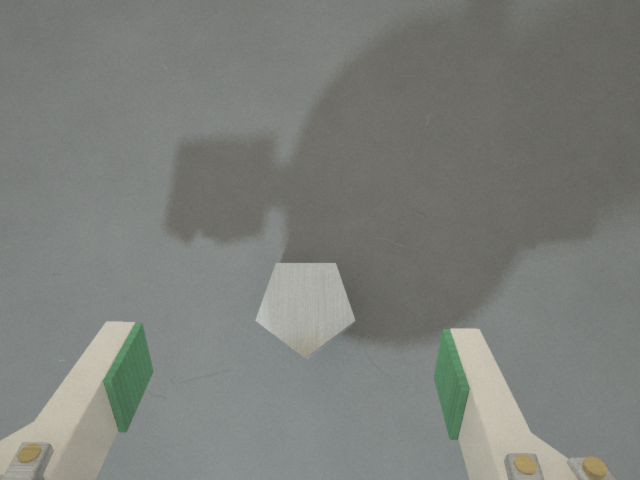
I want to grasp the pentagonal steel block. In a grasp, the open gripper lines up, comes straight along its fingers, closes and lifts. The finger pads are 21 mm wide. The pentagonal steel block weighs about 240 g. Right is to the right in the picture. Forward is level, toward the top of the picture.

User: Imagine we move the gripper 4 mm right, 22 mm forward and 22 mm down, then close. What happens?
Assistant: The fingers miss it, and close on air.
